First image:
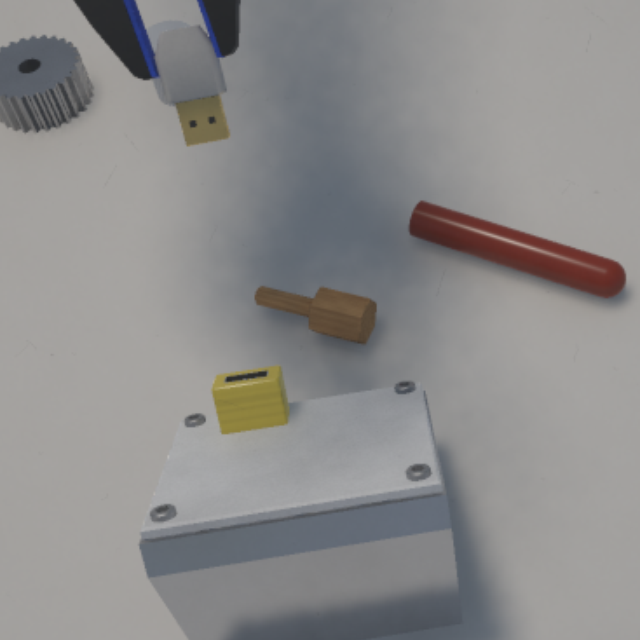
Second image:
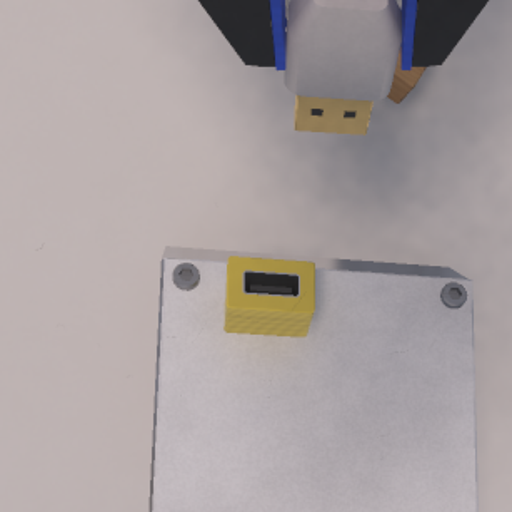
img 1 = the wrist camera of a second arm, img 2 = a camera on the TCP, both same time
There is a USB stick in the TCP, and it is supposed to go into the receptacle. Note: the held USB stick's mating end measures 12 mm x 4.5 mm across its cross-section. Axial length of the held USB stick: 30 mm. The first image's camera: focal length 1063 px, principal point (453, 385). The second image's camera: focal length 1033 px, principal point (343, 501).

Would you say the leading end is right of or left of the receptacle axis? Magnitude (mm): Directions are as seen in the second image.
5 mm right

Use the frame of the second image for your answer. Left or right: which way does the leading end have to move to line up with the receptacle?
Left

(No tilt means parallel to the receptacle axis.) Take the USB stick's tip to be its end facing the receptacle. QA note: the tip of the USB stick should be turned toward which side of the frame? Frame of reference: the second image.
Left

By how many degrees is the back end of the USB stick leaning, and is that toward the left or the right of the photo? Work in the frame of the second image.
3°, toward the left.

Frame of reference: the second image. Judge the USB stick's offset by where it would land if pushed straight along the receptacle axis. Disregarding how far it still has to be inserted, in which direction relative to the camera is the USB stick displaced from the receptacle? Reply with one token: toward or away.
toward

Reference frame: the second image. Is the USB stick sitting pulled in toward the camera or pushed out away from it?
Pulled in toward the camera, 3 mm.
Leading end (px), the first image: (208, 141)
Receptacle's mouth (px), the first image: (246, 376)
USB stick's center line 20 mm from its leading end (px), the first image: (189, 68)
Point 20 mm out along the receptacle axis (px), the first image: (233, 314)
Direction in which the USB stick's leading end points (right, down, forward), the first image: [0.18, 0.92, 0.36]
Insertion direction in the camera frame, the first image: [0.13, 0.92, 0.36]
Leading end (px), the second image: (330, 121)
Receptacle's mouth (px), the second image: (271, 283)
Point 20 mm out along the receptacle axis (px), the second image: (279, 243)
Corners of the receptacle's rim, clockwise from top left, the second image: (244, 271), (298, 275), (298, 296), (243, 292)
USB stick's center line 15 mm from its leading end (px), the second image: (339, 63)
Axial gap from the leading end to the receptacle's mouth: 71 mm
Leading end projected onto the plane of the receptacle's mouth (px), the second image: (288, 300)
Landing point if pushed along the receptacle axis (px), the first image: (258, 378)

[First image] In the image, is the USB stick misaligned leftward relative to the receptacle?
No
